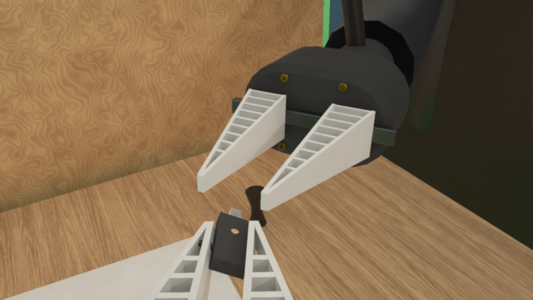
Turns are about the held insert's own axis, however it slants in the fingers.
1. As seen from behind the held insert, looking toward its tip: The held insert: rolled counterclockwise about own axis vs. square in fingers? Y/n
No

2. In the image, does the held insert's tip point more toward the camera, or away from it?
Away

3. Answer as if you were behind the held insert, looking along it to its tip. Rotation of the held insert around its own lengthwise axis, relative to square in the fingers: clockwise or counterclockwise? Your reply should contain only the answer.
Clockwise
